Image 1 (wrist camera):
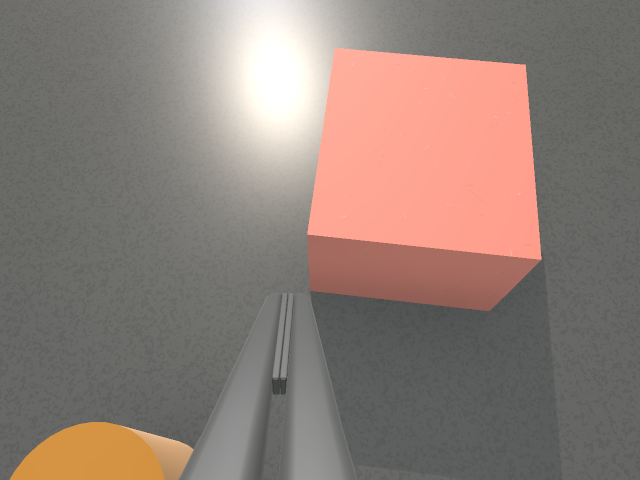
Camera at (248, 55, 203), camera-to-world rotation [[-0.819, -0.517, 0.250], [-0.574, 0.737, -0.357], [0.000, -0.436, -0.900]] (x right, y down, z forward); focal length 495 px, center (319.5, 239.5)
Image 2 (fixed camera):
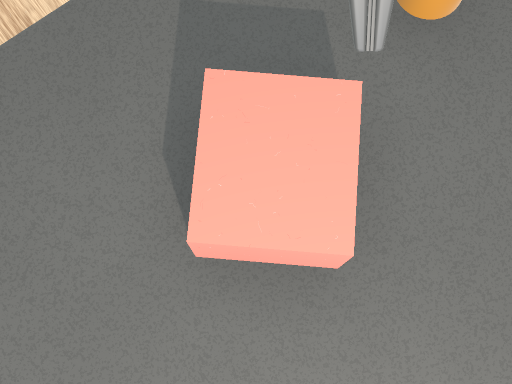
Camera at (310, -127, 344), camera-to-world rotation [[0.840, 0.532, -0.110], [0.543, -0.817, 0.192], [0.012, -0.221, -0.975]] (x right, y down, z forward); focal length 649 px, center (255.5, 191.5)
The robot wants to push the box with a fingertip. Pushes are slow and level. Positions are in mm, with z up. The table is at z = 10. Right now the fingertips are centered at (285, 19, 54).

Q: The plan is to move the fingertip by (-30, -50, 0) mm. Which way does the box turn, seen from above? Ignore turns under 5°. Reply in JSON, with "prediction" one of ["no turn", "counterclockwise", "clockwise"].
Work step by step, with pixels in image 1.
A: The push goes from (288, 299) to (448, 233).
In image 1, it goes mostly right.
The center of mass is at (413, 182). Projected to the push's height, it's at (422, 155).
The push's line passes below the center of mass.
Pushing right, below the center of mass, turns it counterclockwise.
Answer: {"prediction": "counterclockwise"}

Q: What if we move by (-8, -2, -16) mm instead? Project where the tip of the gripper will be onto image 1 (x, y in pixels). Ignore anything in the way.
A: (311, 323)

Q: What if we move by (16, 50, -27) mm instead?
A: (165, 416)

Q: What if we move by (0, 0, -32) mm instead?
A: (293, 327)
